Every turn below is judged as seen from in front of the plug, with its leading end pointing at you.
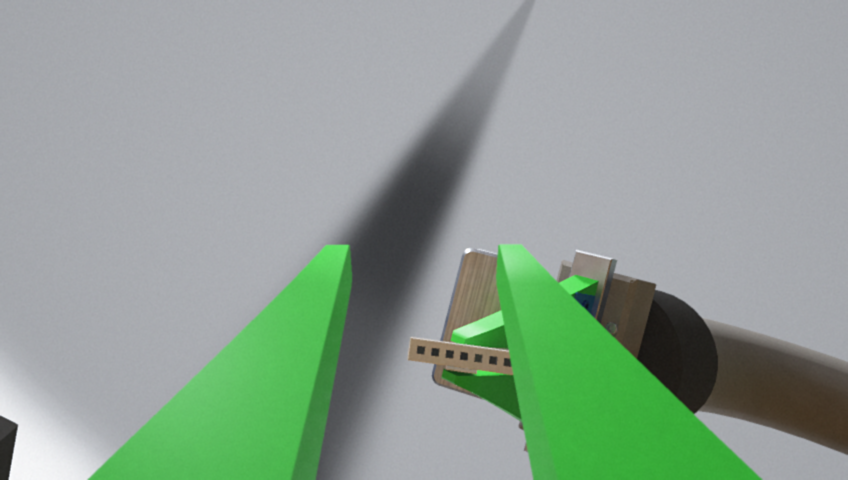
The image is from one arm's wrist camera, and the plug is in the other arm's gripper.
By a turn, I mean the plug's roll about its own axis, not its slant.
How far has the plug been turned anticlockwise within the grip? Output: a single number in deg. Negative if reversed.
+7

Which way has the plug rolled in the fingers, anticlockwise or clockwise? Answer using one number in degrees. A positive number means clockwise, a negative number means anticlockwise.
-7
